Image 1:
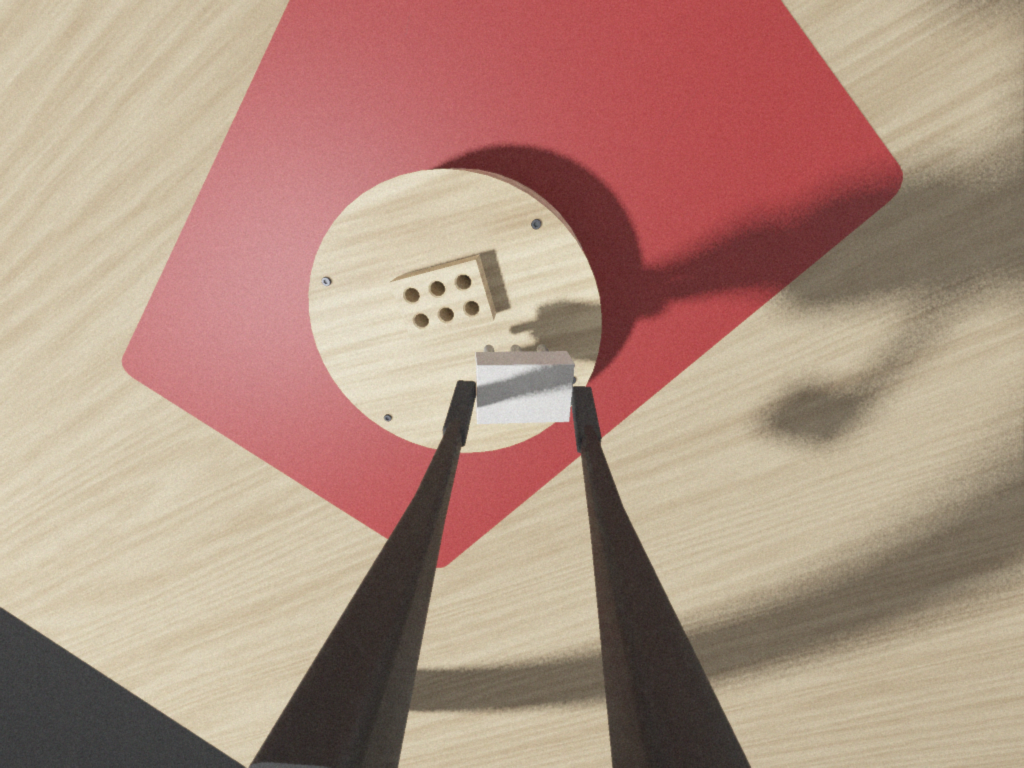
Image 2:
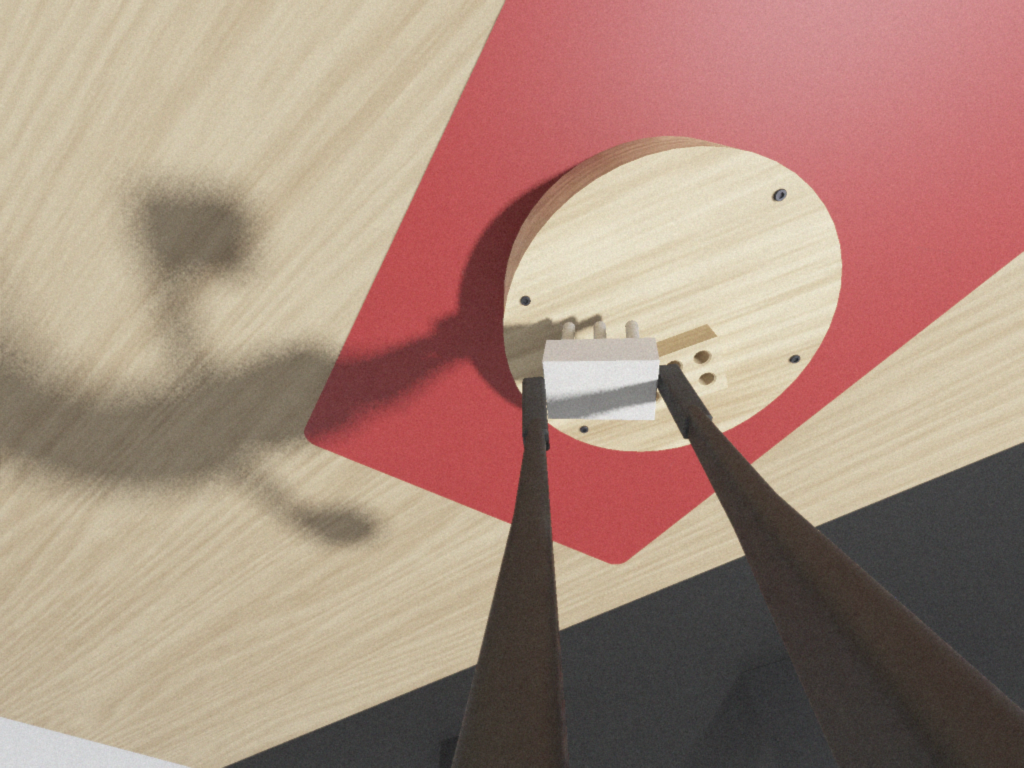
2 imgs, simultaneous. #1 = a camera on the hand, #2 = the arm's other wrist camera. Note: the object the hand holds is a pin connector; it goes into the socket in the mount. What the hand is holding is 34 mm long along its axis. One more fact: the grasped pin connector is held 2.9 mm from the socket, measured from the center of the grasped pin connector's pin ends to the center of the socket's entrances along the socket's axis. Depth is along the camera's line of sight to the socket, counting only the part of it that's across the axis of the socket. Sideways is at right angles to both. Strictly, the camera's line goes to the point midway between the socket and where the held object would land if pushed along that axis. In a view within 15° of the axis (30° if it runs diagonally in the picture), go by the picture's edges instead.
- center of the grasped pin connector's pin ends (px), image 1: (514, 361)
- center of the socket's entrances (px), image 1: (442, 302)
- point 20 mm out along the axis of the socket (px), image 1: (431, 316)
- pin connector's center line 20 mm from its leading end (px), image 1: (520, 379)
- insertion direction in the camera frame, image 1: [0.07, -0.45, 0.89]
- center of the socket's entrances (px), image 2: (676, 378)
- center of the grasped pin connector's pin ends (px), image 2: (600, 339)
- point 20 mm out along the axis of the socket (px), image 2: (692, 406)
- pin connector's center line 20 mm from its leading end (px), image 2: (599, 368)
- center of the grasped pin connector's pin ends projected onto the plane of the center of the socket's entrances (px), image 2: (598, 336)
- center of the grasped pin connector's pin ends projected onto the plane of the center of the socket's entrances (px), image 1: (515, 359)

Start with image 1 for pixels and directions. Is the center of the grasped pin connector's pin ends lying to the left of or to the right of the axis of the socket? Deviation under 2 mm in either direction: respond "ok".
right

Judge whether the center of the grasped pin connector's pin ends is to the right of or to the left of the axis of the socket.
right

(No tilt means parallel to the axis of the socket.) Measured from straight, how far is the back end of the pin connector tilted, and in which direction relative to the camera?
6°, toward the camera

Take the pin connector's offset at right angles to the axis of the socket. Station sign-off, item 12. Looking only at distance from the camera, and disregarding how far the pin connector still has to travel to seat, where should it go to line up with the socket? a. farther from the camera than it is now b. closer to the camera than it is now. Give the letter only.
b

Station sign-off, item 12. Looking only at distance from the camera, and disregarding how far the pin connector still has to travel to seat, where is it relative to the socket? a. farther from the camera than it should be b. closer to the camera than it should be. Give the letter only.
a

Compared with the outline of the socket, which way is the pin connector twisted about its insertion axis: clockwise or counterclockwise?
It's twisted clockwise.

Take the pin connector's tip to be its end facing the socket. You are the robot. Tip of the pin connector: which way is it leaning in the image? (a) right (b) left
b

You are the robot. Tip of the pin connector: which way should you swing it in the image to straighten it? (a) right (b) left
a

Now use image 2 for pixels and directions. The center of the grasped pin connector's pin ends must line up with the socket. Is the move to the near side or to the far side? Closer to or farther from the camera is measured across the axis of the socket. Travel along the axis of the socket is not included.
far side

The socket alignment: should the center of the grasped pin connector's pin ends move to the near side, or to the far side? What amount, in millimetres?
36.3 mm to the far side

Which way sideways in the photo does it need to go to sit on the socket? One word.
right

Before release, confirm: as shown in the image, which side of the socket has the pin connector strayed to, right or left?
Left
